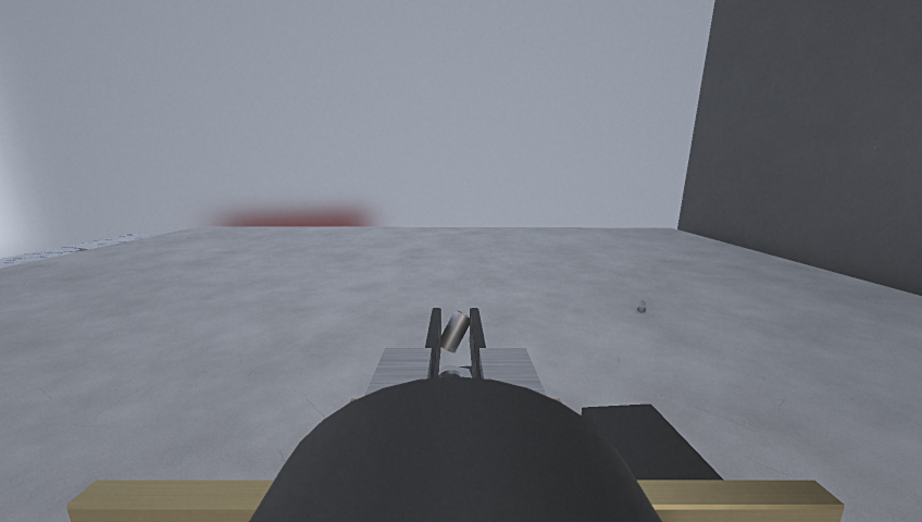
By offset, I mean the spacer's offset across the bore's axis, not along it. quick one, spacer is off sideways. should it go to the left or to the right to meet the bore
to the right

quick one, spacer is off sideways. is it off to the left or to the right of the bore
to the left

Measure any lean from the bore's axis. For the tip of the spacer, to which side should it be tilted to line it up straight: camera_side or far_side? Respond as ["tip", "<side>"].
["tip", "far_side"]

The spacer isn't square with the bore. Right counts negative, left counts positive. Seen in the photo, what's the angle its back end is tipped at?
-28°
